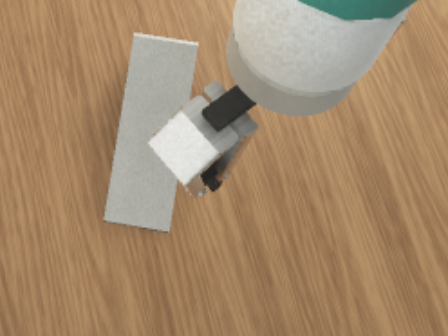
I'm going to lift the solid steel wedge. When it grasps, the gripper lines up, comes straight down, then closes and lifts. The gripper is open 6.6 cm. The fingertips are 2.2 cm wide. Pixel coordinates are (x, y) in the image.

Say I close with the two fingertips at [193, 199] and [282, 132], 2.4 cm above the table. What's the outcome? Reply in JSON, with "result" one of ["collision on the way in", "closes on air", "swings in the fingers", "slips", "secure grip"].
{"result": "closes on air"}
